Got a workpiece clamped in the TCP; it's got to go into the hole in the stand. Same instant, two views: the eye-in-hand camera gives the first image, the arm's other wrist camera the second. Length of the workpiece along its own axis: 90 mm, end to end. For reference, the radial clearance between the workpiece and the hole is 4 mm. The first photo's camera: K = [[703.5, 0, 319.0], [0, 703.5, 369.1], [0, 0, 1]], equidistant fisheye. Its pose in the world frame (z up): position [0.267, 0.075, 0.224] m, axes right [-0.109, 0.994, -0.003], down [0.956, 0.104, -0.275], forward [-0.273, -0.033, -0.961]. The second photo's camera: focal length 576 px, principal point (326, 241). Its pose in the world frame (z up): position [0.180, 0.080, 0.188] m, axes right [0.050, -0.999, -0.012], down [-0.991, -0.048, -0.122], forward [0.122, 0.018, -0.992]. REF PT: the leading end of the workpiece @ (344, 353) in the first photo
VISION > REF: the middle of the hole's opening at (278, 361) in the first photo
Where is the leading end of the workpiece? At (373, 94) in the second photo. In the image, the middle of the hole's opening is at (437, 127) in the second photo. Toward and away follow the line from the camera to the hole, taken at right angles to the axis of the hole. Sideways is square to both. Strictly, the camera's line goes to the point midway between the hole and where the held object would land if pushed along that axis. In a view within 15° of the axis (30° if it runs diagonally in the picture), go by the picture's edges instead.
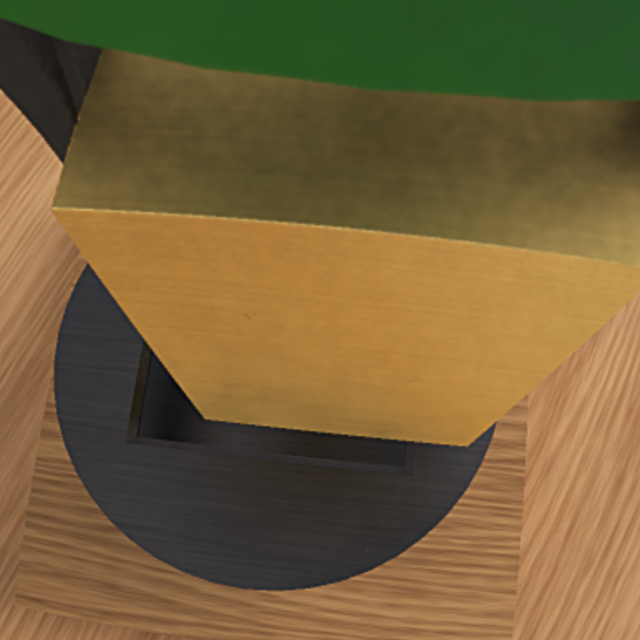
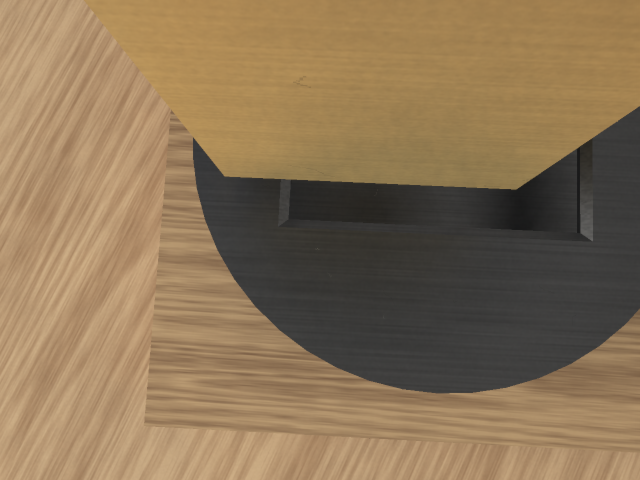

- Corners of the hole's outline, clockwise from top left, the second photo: (299, 28), (582, 40), (583, 231), (287, 218)
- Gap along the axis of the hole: 15 mm
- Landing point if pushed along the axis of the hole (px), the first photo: (342, 372)
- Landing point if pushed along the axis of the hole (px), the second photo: (368, 120)
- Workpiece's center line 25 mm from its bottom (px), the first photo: (348, 311)
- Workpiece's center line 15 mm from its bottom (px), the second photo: (379, 60)
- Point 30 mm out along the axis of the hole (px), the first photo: (269, 317)
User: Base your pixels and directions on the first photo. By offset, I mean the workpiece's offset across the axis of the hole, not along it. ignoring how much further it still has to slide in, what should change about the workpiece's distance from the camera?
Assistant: make it farther
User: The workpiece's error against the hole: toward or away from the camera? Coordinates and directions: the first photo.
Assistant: Toward
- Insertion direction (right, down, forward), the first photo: [0.00, 0.28, 0.96]
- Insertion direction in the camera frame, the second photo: [0.01, 0.12, 0.99]
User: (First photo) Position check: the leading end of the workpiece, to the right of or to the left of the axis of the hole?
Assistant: Right
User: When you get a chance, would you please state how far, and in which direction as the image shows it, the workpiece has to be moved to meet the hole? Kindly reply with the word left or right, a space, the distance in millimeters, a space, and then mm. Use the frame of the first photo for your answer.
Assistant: left 15 mm
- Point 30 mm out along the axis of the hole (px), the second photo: (470, 70)
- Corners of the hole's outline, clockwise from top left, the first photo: (165, 267), (418, 291), (404, 466), (134, 435)
